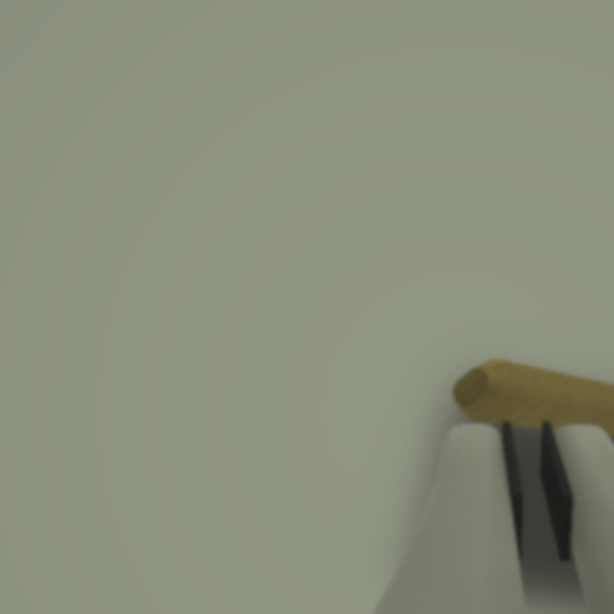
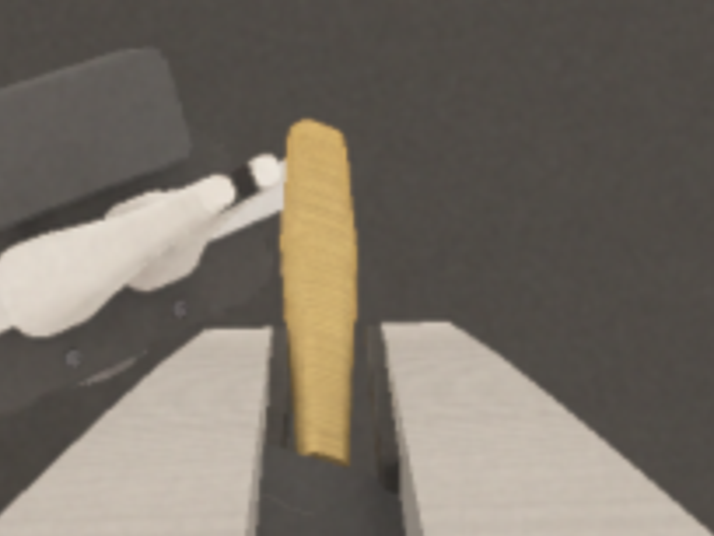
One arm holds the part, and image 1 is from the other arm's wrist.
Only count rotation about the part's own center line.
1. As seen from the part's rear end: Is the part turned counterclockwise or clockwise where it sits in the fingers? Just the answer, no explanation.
Clockwise
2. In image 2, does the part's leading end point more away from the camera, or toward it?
Away
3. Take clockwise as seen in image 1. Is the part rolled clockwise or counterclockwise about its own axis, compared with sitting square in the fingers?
Counterclockwise
